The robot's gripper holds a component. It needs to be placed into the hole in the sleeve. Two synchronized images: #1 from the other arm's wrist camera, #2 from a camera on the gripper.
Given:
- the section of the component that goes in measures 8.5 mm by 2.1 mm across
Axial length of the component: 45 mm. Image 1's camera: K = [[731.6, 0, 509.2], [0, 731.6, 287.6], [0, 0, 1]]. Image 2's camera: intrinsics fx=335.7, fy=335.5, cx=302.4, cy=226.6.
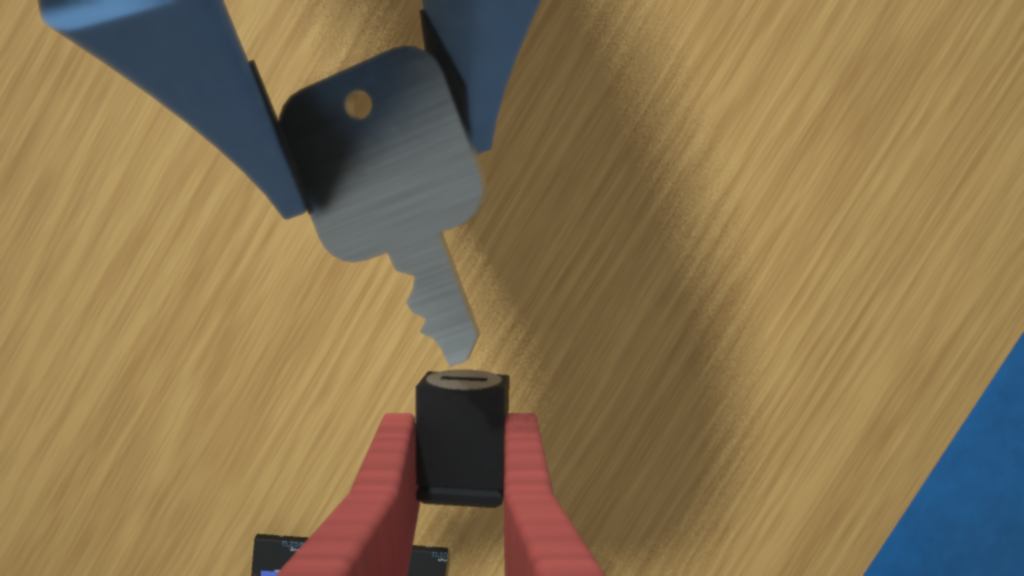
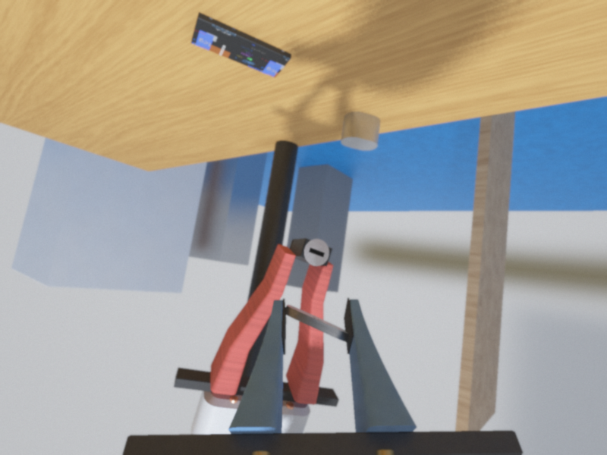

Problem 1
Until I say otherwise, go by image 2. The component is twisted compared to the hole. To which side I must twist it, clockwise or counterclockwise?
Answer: Counterclockwise

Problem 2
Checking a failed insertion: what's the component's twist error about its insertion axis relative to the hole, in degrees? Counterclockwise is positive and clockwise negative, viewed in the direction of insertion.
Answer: -6°

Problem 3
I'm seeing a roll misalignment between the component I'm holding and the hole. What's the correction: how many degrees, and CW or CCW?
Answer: 6° CCW

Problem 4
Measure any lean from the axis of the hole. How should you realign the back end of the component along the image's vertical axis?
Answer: Tilt it down

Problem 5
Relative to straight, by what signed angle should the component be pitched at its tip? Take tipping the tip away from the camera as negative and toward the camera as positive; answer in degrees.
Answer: +22°

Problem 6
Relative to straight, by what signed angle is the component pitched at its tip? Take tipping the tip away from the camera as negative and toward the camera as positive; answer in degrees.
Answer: -22°

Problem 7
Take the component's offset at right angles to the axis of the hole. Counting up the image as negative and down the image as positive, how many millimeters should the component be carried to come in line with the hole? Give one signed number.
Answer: -32.4 mm

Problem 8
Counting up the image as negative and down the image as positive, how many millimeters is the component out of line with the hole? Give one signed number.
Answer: +32.4 mm

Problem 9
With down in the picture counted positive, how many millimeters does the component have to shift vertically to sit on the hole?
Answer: -32.4 mm

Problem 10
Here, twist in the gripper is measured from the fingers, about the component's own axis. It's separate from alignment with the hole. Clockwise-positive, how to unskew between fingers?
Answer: -24°

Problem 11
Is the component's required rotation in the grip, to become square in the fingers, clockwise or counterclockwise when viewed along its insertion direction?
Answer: Counterclockwise
